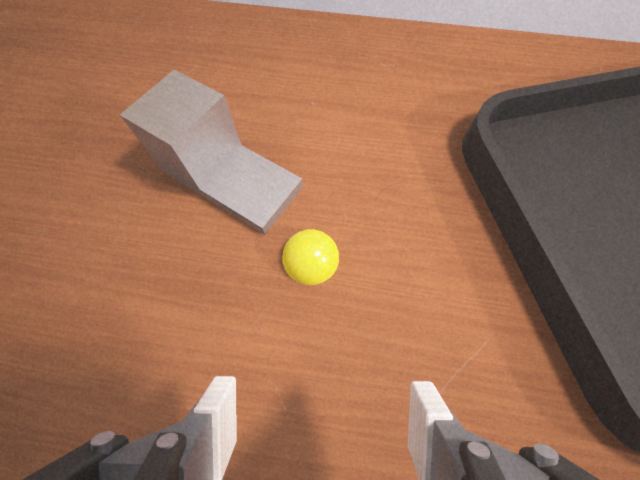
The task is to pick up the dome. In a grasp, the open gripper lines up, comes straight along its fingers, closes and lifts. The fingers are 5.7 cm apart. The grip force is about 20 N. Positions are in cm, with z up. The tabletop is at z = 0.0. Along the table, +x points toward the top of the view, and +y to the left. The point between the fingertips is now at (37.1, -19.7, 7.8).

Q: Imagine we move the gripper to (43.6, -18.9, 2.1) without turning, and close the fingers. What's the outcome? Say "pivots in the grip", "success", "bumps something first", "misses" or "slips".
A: misses

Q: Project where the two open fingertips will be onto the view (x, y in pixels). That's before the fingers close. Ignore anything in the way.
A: (260, 272) and (358, 274)

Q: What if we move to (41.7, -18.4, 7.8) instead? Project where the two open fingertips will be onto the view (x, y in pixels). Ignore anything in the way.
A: (215, 275) and (360, 278)

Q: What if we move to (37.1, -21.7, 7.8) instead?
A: (297, 409) and (470, 414)
